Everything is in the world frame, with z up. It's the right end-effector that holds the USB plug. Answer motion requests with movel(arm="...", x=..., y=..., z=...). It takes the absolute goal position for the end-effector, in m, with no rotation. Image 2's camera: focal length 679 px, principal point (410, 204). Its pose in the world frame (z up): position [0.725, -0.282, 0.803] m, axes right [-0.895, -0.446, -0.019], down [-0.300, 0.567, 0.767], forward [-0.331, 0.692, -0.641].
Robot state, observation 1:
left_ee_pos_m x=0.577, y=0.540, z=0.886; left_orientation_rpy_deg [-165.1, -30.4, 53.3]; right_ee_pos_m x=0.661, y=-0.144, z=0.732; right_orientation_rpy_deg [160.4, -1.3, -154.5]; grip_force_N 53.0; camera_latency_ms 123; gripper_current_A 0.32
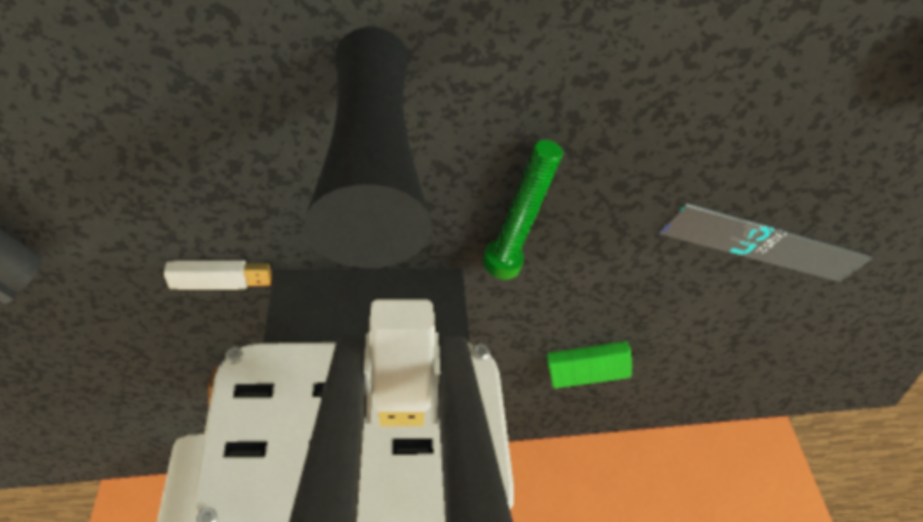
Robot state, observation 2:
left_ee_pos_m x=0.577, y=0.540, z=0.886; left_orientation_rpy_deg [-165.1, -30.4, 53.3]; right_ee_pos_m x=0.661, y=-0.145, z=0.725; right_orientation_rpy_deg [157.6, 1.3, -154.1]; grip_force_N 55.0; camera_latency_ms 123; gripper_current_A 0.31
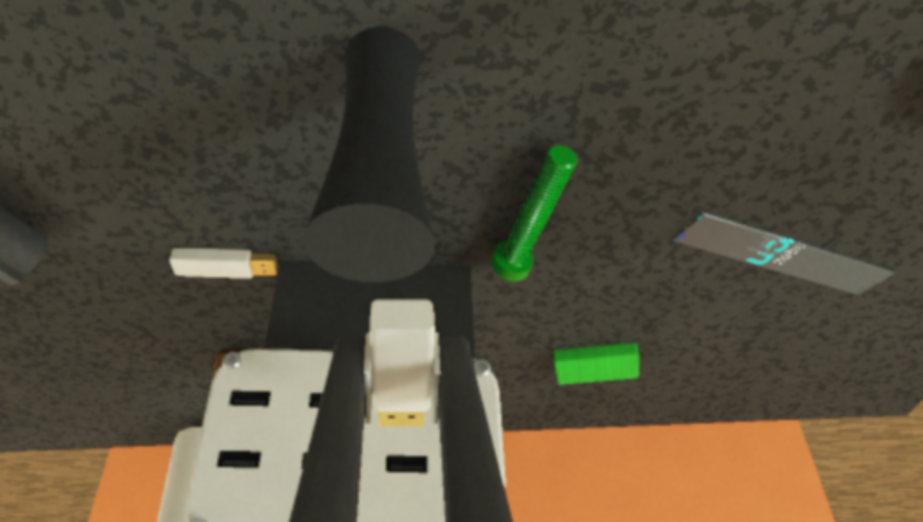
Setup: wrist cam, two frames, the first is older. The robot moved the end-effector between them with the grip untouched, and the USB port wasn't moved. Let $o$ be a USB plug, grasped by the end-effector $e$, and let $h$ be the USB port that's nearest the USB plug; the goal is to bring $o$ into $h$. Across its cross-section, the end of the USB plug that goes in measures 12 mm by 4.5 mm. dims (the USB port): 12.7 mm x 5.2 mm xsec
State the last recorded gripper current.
0.31 A
